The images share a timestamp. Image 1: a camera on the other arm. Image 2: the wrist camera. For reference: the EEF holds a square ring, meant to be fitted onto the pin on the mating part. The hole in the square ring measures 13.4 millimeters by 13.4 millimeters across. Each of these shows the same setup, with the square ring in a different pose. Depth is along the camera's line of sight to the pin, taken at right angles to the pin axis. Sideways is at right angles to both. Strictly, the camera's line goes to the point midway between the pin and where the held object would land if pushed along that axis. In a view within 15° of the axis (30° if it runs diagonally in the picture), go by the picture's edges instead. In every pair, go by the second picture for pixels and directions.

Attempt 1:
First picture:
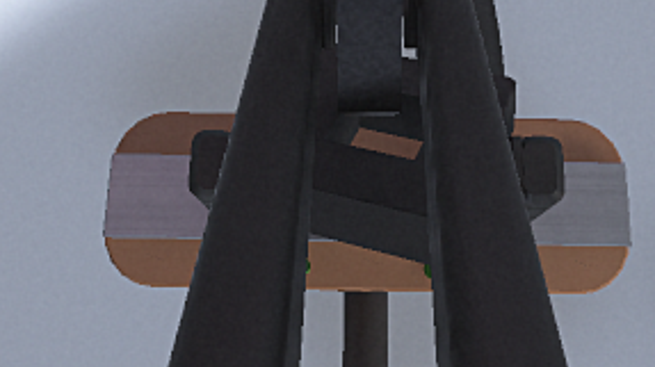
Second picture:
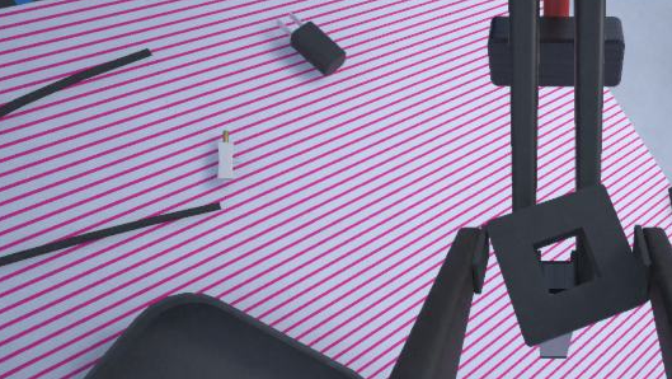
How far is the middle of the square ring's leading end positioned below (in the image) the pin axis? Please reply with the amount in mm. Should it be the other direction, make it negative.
-2.2

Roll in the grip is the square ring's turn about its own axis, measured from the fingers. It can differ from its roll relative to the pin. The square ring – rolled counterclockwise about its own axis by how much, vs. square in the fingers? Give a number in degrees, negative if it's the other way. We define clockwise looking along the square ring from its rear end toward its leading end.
20.3

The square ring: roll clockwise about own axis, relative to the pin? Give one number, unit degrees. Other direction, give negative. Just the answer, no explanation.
-20.5
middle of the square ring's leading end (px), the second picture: [565, 266]
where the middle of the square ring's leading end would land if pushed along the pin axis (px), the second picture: [564, 268]
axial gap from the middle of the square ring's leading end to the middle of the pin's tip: 1.5 mm

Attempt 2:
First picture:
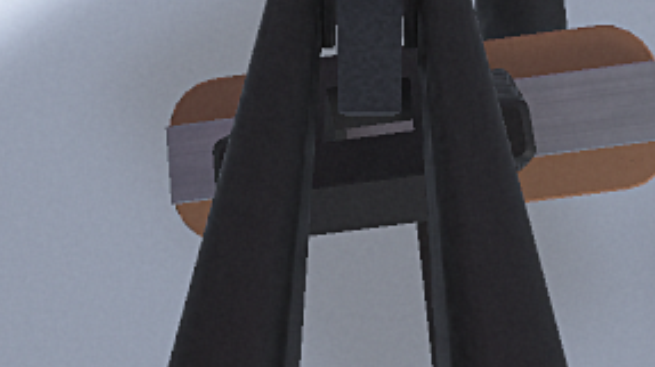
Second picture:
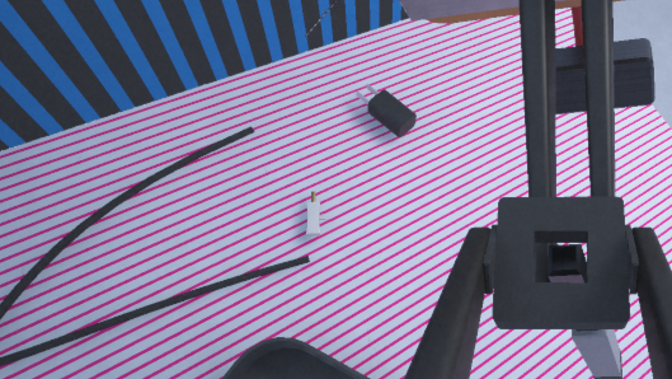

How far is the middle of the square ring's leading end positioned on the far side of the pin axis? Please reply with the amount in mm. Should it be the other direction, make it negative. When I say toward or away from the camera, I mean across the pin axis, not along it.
-3.5

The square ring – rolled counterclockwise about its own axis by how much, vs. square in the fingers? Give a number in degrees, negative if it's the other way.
0.0

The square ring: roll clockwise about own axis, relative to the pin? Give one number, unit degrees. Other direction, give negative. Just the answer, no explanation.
0.0
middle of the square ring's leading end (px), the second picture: [561, 266]
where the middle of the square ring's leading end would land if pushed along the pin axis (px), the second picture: [563, 271]
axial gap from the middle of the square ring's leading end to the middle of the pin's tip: 3.4 mm
